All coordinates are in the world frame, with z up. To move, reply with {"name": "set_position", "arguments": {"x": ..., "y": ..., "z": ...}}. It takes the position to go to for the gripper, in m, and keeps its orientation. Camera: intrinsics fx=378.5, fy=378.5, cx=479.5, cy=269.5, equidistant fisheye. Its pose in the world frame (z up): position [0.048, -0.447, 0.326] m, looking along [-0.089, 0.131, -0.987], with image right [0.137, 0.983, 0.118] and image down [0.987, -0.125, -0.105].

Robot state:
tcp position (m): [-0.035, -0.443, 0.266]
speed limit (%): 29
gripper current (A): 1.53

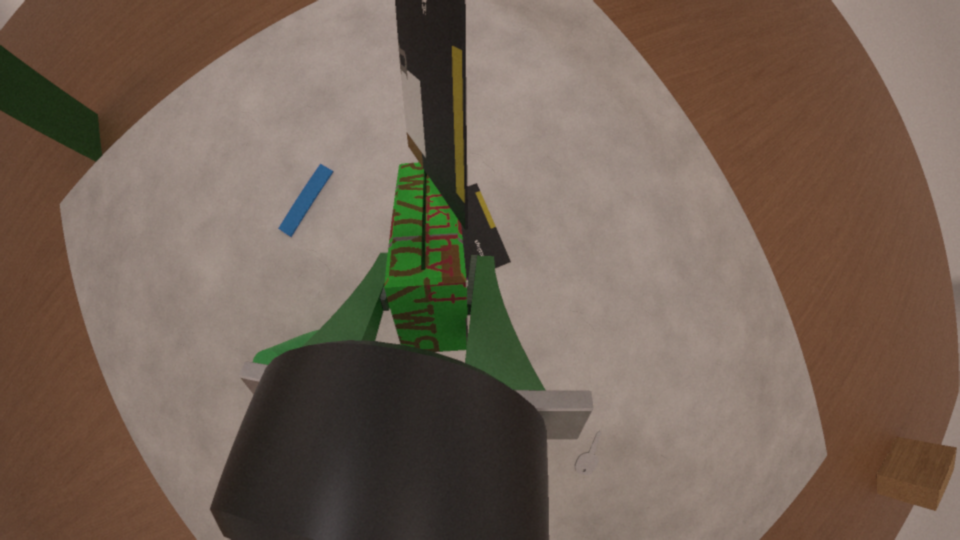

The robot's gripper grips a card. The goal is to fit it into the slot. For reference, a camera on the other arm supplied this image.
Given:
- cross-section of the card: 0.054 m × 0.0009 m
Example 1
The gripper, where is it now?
[-0.035, -0.443, 0.266]
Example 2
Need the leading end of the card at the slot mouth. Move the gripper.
{"name": "set_position", "arguments": {"x": -0.027, "y": -0.447, "z": 0.259}}
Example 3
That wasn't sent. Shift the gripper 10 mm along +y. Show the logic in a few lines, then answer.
Now at [-0.035, -0.443, 0.266]
Move by [0.000, 0.010, 0.000]
x: -0.035 + 0.000 = -0.035
y: -0.443 + 0.010 = -0.433
z: 0.266 + 0.000 = 0.266
=> {"name": "set_position", "arguments": {"x": -0.035, "y": -0.433, "z": 0.266}}
